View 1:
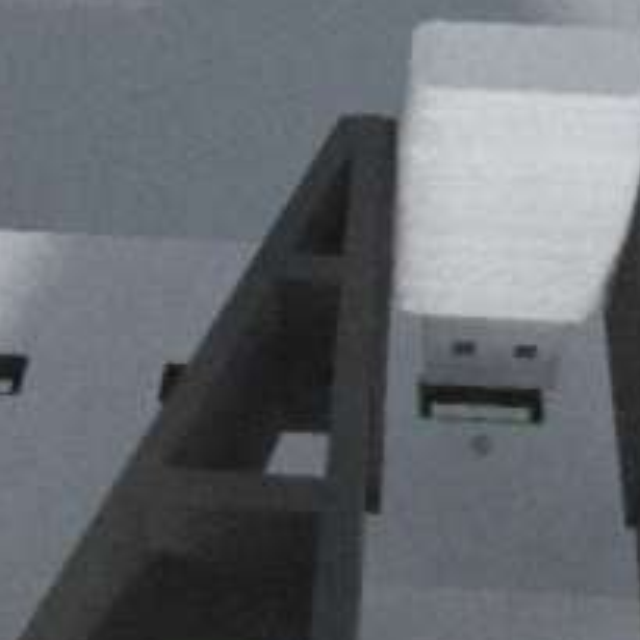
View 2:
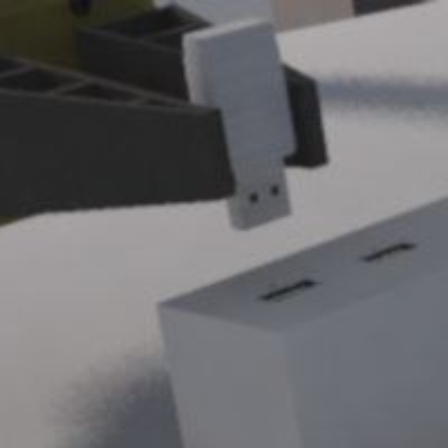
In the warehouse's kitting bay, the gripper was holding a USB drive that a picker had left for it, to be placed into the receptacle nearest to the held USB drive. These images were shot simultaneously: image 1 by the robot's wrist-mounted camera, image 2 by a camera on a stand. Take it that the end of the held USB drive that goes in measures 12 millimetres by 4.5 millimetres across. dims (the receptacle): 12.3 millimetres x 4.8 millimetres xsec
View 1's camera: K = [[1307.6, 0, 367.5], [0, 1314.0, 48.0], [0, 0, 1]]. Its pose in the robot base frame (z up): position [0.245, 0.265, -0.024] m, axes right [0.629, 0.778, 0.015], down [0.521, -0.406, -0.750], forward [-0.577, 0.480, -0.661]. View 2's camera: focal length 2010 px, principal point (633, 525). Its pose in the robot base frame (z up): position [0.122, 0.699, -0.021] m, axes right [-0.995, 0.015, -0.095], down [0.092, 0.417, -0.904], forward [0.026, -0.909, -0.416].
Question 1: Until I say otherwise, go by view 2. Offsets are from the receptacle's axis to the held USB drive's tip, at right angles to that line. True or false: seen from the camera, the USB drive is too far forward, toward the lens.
False

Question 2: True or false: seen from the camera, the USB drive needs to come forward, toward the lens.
True
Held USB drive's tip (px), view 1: (489, 367)
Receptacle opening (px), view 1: (481, 399)
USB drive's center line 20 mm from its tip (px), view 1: (508, 219)
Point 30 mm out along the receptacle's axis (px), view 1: (506, 196)
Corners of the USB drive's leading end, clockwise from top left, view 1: (423, 343), (554, 349), (556, 392), (422, 384)
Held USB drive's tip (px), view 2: (261, 221)
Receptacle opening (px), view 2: (289, 290)
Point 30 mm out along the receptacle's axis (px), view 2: (263, 139)
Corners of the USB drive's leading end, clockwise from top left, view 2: (230, 228), (278, 212), (293, 214), (245, 231)
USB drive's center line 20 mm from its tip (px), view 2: (243, 119)
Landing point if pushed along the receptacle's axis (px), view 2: (273, 286)
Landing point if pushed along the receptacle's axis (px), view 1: (478, 447)
